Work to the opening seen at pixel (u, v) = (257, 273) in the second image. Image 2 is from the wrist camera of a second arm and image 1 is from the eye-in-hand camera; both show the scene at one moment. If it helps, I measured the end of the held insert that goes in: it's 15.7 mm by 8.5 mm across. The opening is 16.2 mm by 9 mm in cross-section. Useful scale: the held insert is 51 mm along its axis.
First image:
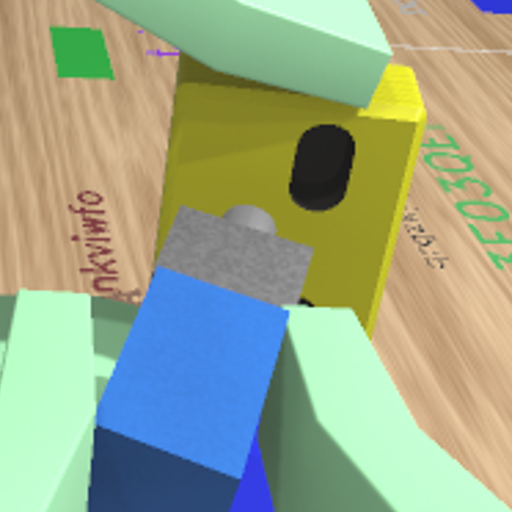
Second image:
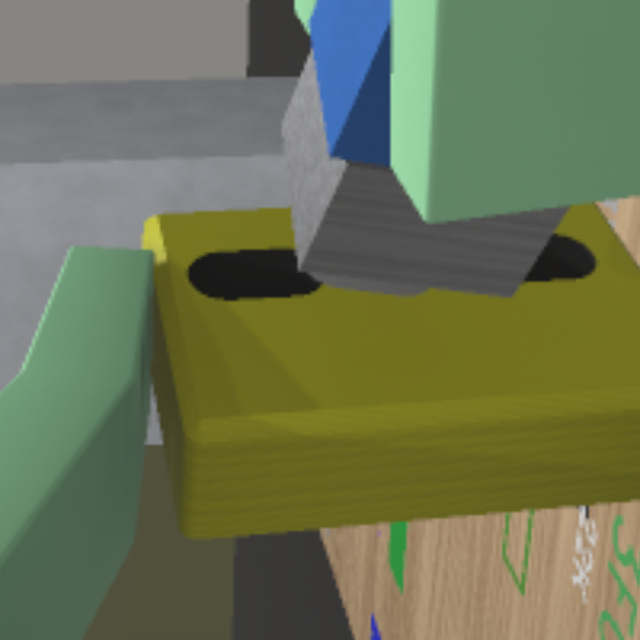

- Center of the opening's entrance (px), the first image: (321, 168)
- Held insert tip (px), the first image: (244, 240)
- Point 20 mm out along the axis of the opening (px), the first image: (331, 240)
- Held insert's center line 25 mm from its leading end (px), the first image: (203, 356)
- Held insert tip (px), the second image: (365, 262)
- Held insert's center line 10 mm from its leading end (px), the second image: (396, 199)
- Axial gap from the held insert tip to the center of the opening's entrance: 9.5 mm
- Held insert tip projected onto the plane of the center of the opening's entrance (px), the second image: (355, 330)
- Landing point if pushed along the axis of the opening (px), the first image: (244, 207)

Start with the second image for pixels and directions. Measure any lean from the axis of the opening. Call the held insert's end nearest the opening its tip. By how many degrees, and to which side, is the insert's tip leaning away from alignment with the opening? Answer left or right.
12 degrees, left

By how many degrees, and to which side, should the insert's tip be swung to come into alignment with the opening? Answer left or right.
12 degrees, right

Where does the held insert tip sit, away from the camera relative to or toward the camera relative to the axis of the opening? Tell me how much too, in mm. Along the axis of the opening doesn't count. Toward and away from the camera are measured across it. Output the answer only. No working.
7.8 mm toward

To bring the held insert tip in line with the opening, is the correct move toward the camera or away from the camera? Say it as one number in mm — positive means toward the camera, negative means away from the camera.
-7.8

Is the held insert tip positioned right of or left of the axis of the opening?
Right

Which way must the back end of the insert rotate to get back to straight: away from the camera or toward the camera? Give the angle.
Away from the camera, 10°

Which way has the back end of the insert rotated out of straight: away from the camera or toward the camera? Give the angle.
Toward the camera, 10°

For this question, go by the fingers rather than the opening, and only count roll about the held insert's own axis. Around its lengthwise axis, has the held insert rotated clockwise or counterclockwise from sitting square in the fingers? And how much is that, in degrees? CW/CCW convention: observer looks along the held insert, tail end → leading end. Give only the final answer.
2 deg clockwise

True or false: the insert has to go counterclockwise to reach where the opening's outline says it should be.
True.

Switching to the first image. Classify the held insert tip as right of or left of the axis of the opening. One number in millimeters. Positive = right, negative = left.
-12.5

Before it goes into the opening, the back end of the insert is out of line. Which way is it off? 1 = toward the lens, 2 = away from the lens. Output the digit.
2

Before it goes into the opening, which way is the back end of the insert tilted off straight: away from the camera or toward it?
The back end is tilted 6° away from the camera.
